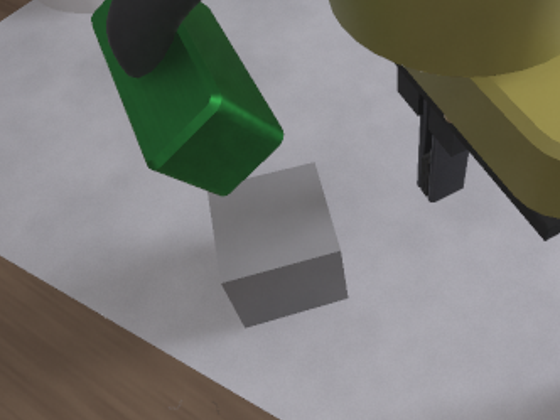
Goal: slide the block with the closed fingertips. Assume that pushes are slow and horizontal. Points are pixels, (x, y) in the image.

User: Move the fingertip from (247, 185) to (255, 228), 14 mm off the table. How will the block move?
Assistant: It slides, and turns counterclockwise by about 15° (seen from above).
